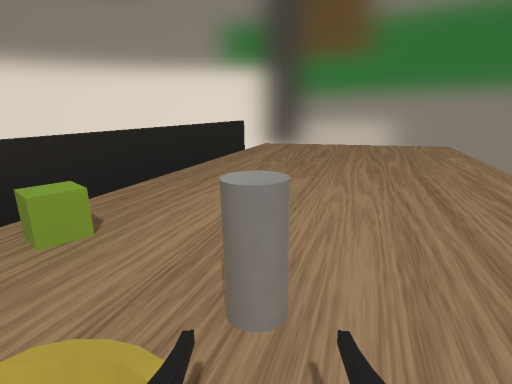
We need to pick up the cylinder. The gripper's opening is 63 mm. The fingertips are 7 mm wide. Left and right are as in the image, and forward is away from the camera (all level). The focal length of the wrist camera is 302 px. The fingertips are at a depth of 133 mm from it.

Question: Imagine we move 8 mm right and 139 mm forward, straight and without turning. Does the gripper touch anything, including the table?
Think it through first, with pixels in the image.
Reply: Path of the gripper's tip: [265, 336] to [269, 223]
Height above the table: 53 mm to 53 mm
After 82 mm, a finger hits the cylinder at [223, 248].
Answer: Yes.
